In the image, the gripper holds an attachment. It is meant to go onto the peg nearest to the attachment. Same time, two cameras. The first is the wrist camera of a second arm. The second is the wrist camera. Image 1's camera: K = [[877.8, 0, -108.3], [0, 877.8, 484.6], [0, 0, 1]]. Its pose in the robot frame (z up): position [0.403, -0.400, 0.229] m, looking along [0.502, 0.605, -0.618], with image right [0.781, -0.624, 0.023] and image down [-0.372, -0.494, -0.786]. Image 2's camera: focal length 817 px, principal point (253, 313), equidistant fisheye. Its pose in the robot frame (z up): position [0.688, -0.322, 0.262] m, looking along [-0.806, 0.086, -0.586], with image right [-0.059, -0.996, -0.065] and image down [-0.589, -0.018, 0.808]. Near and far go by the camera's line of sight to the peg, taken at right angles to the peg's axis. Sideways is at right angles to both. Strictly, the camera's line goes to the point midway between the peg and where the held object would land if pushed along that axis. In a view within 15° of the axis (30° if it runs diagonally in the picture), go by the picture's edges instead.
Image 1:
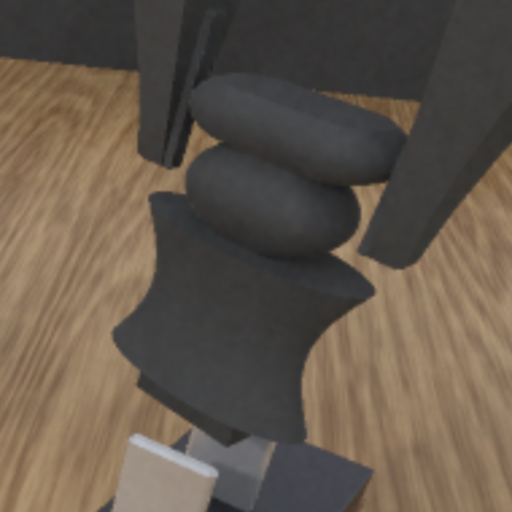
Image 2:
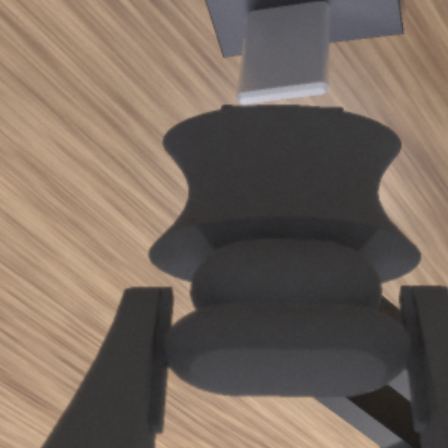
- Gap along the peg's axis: 11 mm
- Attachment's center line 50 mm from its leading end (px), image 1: (267, 202)
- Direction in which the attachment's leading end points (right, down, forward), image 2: [0.01, -0.79, 0.61]
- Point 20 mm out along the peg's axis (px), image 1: (192, 380)

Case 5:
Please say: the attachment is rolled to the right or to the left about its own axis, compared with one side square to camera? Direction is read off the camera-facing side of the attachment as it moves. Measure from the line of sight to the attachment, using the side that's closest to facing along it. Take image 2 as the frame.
Right
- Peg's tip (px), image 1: (173, 452)
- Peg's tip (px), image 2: (282, 96)
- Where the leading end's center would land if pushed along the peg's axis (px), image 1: (180, 450)

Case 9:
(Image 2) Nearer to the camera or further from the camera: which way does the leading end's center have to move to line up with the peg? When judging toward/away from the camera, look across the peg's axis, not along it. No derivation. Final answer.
Further

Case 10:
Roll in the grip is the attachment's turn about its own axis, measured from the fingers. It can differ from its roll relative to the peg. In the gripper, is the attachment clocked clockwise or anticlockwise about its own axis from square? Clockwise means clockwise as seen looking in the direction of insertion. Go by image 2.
Clockwise

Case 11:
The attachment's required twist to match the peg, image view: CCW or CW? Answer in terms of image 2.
CCW

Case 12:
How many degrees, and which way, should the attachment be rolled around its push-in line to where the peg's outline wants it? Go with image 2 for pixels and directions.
13.5° counterclockwise.

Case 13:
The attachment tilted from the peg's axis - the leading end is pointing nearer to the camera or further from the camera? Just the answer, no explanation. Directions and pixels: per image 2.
Further

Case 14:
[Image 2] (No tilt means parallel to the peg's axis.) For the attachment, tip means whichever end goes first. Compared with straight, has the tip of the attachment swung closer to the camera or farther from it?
farther
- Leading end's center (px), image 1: (191, 411)
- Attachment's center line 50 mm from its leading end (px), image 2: (286, 288)
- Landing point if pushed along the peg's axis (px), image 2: (283, 89)
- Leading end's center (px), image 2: (282, 119)
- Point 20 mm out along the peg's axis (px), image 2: (278, 151)
